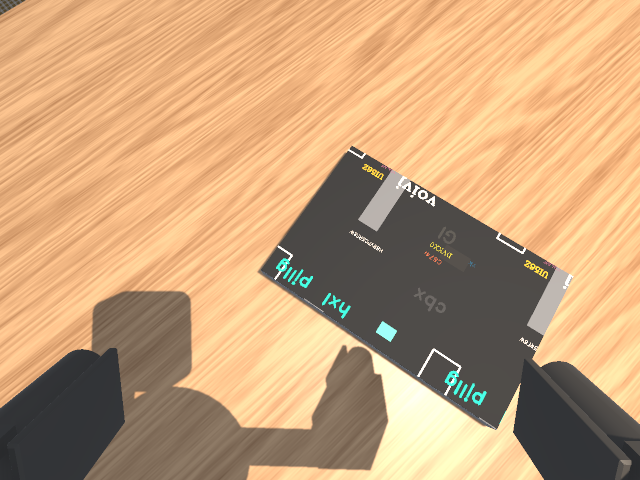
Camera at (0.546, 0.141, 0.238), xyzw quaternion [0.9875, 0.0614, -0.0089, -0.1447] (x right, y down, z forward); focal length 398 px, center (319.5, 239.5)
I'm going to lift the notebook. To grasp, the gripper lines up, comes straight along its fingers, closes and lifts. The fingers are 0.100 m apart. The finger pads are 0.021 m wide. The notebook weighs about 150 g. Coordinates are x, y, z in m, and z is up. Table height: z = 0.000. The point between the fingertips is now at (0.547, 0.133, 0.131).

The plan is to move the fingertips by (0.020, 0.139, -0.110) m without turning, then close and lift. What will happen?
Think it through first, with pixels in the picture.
Open fingertips: (298, 139) and (461, 143)
Their height above the table: 0.021 m
Way in: clear.
Between the pads: nothing. They close 0.004 m short of it.
Answer: The fingers miss it, and close on air.
